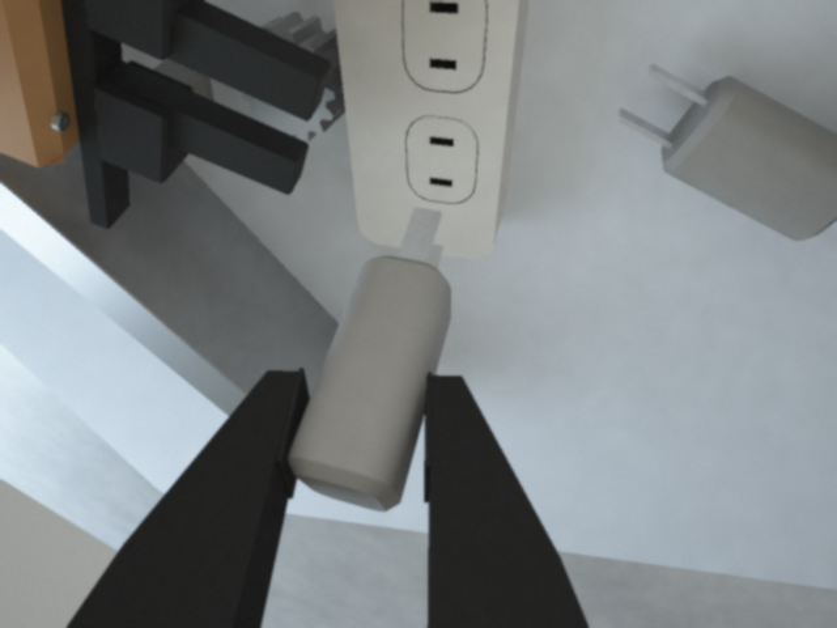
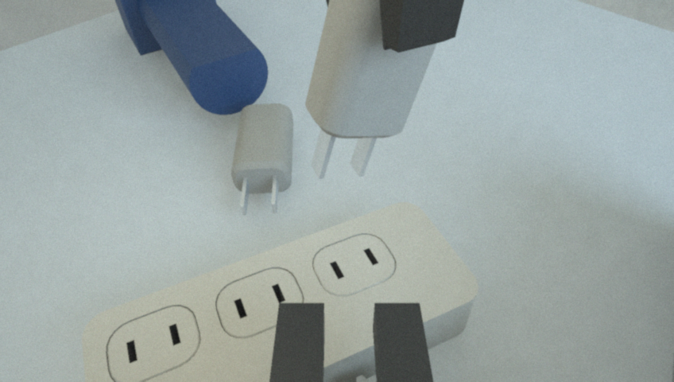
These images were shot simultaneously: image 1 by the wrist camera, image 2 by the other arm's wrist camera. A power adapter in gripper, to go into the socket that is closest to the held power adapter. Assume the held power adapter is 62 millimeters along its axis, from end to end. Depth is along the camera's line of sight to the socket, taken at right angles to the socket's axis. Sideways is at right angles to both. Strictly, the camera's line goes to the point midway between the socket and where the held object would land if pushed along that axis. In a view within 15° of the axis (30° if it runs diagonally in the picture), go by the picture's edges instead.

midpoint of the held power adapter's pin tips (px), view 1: x=429, y=228
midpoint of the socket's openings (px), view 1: x=441, y=162
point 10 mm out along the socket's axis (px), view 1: x=432, y=178
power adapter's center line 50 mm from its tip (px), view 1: x=364, y=429
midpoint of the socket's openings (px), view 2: x=354, y=263
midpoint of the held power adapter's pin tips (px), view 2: x=336, y=171
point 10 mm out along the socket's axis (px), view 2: x=353, y=244
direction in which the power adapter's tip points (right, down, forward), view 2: [-0.25, 0.76, 0.61]
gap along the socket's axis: 37.3 mm
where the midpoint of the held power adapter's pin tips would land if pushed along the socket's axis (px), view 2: x=340, y=250
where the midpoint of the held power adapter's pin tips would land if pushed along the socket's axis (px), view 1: x=464, y=159
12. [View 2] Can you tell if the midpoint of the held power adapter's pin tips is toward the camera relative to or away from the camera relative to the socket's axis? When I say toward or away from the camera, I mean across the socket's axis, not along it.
away
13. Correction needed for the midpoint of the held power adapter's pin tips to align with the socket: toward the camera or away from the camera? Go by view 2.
toward
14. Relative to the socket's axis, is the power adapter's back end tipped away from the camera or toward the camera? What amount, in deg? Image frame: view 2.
away, 8°
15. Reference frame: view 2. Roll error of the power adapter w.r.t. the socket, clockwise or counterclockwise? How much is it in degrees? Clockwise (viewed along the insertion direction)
clockwise, 2°
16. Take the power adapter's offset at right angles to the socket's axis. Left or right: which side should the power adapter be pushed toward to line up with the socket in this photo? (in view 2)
right
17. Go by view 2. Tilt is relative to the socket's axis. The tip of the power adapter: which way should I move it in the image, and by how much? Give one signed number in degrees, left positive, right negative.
-16°
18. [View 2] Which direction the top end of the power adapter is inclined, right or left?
It is inclined to the right.
